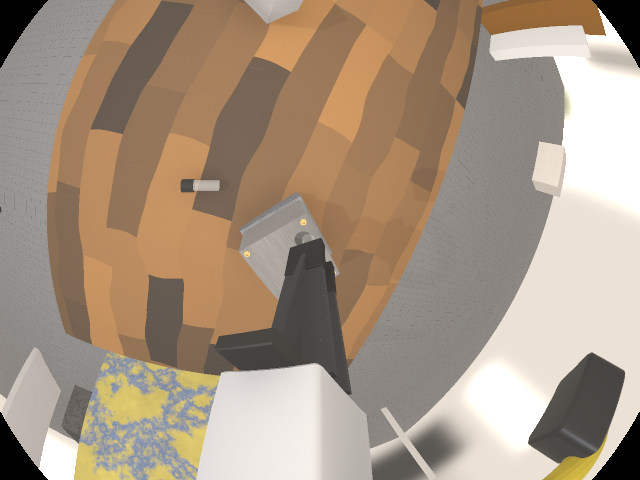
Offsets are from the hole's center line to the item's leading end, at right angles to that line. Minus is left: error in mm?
4.2 mm
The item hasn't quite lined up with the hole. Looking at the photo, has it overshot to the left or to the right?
It has overshot to the right.
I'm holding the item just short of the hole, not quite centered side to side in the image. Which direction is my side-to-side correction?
Leftward.
